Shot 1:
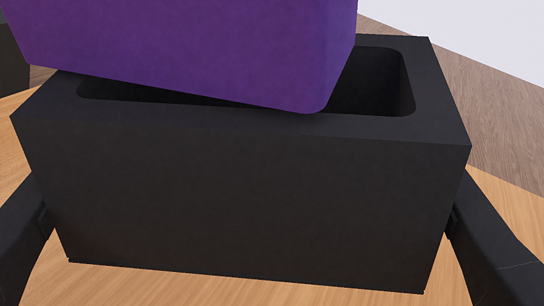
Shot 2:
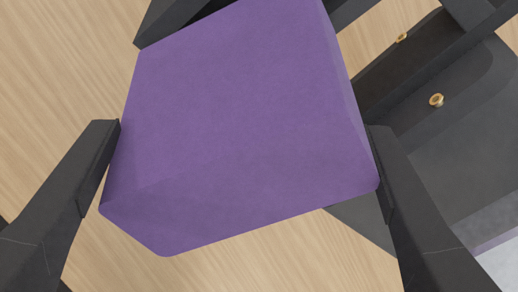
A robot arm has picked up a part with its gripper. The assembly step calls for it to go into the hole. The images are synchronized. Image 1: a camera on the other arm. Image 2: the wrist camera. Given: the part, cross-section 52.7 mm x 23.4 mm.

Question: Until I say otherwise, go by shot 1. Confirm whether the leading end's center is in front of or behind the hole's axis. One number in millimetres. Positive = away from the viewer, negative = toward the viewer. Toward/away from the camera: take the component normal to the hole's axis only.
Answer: 2
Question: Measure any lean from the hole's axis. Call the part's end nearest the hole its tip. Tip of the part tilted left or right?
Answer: Right
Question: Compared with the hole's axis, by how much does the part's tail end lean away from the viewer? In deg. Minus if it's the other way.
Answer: -5
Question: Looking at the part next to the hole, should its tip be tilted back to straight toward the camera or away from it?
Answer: Its tip should be tilted back toward the camera.
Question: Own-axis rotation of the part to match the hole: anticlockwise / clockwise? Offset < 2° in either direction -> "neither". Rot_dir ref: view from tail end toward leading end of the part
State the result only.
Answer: Anticlockwise
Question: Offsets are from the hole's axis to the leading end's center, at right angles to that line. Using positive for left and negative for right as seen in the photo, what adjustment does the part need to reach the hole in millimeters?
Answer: -10 mm
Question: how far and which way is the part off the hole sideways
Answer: 10 mm left
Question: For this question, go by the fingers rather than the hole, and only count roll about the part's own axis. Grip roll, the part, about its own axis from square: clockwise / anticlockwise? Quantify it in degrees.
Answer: 28° anticlockwise
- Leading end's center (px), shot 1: (189, 49)
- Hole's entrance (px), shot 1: (249, 70)
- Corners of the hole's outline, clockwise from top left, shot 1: (125, 35), (400, 47), (419, 118), (67, 97)
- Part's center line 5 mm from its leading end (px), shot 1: (183, 21)
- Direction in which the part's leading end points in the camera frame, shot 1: [0.05, 0.74, 0.67]
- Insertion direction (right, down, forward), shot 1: [0.00, 0.80, 0.60]
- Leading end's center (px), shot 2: (235, 46)
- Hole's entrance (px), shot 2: (261, 15)
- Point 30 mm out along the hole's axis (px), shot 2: (263, 72)
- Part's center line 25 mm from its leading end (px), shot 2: (236, 104)
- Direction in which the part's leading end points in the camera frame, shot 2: [-0.04, -0.72, 0.69]
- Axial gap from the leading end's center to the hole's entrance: 4 mm
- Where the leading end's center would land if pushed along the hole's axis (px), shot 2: (236, 40)
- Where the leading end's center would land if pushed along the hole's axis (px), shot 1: (191, 69)
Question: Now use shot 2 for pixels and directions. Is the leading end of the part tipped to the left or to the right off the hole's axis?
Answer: Left
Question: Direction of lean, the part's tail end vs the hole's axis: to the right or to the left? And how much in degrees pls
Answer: 2° right
